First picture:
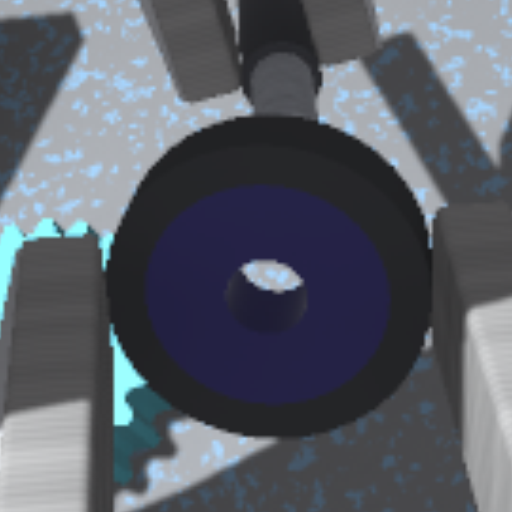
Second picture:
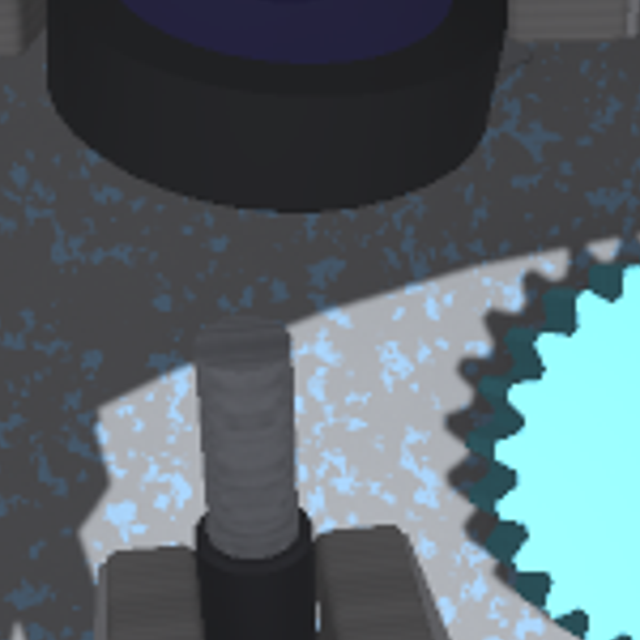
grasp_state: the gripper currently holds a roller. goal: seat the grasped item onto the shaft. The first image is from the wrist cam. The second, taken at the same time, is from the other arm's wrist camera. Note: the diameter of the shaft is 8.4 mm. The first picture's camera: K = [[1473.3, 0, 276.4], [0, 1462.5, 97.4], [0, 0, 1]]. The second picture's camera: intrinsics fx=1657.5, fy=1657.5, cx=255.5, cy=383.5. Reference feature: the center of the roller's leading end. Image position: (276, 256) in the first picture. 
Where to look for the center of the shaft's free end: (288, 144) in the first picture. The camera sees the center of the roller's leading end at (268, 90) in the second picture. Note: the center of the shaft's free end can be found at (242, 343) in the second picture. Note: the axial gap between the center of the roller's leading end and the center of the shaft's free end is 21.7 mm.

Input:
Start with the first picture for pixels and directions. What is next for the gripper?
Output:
Tilt the roller's back end 8 degrees to the right and 4 degrees further from the camera, pivoting on its leading end. Shift the roller 2.7 mm to the right and 3.7 mm nearer to the camera. Then push it straight on.
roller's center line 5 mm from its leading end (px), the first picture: (271, 276)
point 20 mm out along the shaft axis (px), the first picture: (296, 218)
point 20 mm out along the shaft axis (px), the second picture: (231, 131)
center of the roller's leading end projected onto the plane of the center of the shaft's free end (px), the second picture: (277, 319)
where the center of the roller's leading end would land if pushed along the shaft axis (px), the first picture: (269, 172)
